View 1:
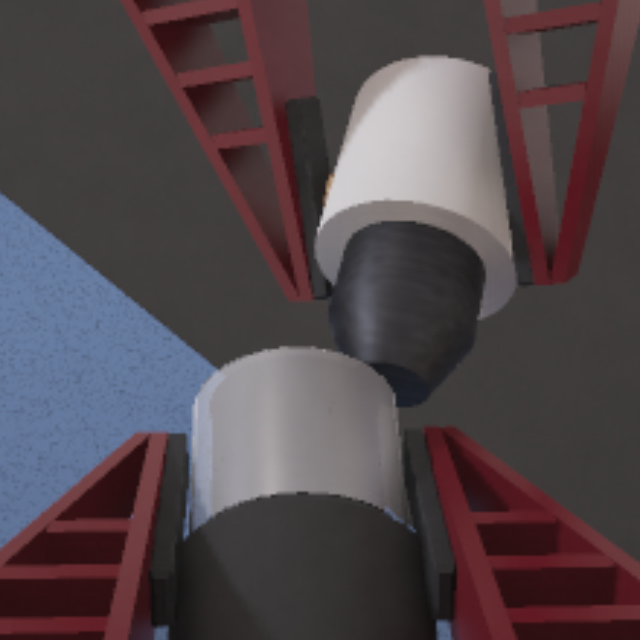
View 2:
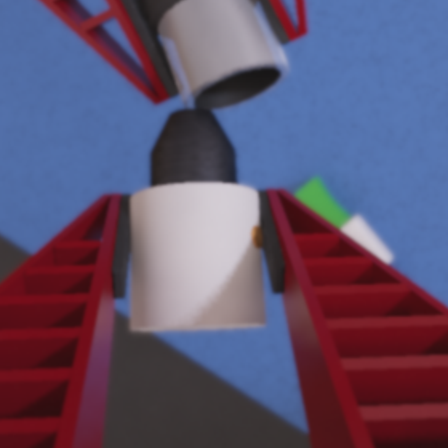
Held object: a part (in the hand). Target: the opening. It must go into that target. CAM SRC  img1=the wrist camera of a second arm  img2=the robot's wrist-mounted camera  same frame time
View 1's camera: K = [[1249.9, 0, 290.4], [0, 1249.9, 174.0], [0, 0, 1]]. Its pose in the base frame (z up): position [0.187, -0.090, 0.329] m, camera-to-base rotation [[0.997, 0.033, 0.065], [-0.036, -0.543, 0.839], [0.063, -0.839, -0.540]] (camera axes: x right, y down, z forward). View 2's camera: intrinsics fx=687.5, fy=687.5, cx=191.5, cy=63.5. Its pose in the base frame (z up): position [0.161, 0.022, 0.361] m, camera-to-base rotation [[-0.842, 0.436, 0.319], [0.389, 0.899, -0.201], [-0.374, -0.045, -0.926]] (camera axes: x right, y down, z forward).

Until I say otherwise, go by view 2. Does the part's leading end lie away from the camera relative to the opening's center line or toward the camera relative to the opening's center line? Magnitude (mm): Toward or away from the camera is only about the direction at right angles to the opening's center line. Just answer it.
Away, 0.8 mm
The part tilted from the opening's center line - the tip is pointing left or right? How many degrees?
Right, 16.3°
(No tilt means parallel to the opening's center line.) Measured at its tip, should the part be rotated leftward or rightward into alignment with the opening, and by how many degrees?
Leftward, 16.3°
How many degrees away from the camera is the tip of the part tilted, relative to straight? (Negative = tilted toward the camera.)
2.6°
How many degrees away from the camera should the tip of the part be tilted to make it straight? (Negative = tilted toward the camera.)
-2.6°
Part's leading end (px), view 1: (387, 385)
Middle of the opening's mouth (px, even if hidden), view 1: (294, 408)
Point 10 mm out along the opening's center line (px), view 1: (292, 332)
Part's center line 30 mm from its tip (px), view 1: (436, 166)
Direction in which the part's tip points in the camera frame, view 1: [-0.24, 0.75, -0.62]
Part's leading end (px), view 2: (191, 115)
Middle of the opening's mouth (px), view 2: (237, 89)
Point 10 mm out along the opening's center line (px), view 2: (256, 139)
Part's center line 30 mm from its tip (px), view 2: (197, 284)
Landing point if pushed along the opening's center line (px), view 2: (189, 108)
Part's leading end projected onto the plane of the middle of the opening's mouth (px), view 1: (388, 396)
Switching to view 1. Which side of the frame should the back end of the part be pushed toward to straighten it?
Left
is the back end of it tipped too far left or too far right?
right
